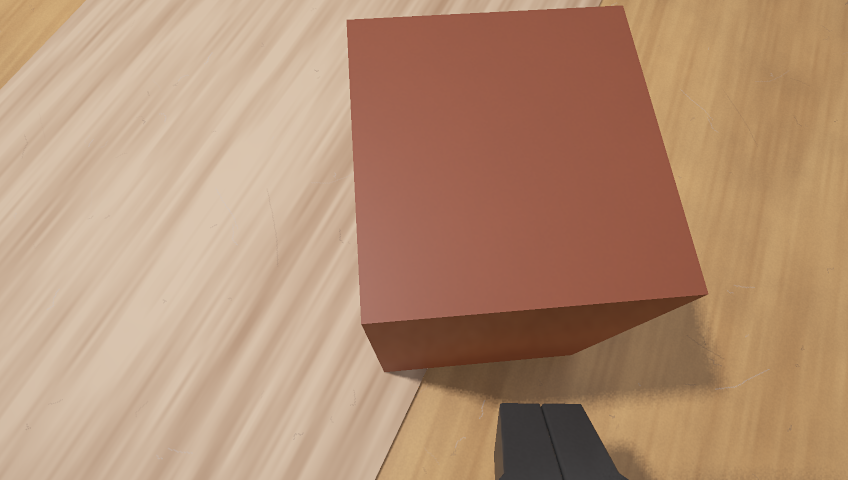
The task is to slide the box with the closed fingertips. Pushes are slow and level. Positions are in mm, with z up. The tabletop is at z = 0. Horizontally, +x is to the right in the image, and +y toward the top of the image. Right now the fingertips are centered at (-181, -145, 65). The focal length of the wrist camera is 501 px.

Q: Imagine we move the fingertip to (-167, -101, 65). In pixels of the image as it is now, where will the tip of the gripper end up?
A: (576, 256)

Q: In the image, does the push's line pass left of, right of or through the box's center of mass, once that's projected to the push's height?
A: Right of it

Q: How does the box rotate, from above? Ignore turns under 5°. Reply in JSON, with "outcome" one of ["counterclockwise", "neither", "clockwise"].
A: {"outcome": "counterclockwise"}

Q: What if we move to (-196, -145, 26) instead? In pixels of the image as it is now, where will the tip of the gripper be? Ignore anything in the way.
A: (459, 429)

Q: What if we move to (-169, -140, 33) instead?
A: (549, 412)
